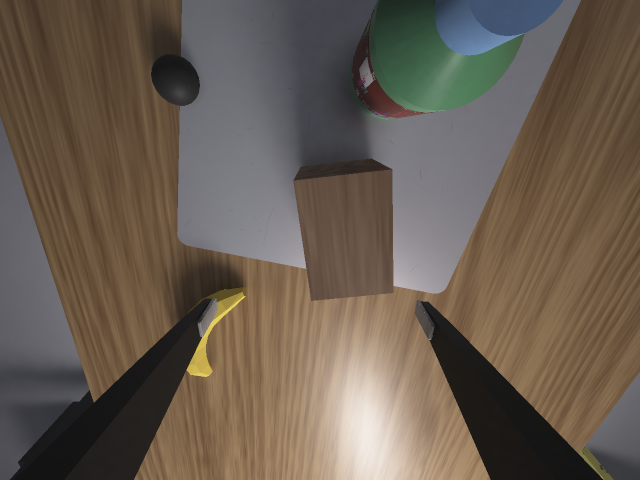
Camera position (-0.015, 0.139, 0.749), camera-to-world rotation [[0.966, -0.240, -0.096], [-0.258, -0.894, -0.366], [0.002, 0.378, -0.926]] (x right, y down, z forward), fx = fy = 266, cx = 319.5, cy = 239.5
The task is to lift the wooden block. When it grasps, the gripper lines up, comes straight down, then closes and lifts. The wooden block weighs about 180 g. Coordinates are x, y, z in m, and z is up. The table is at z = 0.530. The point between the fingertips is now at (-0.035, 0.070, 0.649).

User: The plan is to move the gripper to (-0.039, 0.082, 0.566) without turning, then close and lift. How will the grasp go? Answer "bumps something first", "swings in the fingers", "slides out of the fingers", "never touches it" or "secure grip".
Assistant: bumps something first

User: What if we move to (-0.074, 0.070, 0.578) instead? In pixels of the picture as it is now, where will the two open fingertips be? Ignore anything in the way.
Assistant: (202, 255) and (327, 257)

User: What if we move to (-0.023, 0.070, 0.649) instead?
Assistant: (242, 298) and (442, 300)
